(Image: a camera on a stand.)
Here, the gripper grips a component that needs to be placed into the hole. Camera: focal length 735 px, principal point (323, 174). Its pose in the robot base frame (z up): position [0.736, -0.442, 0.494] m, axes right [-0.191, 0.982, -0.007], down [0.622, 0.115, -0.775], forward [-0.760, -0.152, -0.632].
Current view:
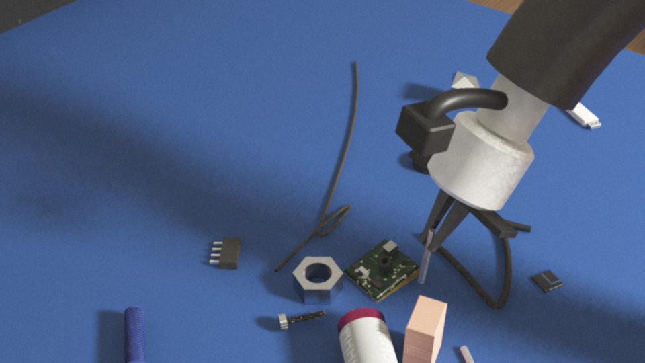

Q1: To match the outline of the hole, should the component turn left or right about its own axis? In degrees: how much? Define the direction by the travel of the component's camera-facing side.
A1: Unclear from this view: probably between 8° left and 36° right. I'd look again from closer, or from another side.

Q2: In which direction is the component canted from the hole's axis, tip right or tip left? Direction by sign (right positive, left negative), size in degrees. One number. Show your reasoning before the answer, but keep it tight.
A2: Tip at (420, 281)
50 mm back along its center line: (430, 240)
If it were straight, that would be at (417, 245)
The difference has a component of 13.3 px right
At about 1.25 px/mm, that's 13.3 / 1.25 = 10.6 mm
Its tail end leans asin(10.6 / 50) = 12° that way, so its tip points left
Answer: -12

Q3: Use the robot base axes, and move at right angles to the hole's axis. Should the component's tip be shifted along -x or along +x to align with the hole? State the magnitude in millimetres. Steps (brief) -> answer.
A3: Move right ≈ -29.1 mm, along [-0.19, 0.97, 0.14]
Move to the far side ≈ 32.1 mm, along [-0.97, -0.21, 0.11]
x: -29.1 × -0.19 + 32.1 × -0.97 = -25.6 mm
Answer: 25.6 mm -x

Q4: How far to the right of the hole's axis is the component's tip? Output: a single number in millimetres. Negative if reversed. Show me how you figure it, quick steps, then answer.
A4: Tip at (420, 281), hole at (384, 260)
Gap along the axis ≈ 7.6 mm
Pushed straight in, it lands at (421, 286)
Its miss has a component of 33.3 px right
Scale that way ≈ 1.15 px/mm
Offset = 33.3 / 1.15 = 29.0 mm
Answer: 29.0

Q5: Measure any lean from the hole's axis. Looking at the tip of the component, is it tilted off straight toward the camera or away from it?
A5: Toward

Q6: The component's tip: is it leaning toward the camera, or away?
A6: toward

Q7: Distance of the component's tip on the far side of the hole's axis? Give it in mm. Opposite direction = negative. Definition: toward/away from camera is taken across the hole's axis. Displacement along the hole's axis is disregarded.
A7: -32.1

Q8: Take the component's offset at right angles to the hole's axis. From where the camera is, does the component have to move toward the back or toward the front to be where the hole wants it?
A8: back

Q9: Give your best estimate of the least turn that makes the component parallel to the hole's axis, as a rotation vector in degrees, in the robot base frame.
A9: [11, 8, -1]

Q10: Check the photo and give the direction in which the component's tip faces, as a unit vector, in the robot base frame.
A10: [0.00, -0.08, -1.00]
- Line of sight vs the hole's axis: 37°
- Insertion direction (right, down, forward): [0.15, 0.69, 0.71]
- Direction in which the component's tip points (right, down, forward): [-0.07, 0.77, 0.64]
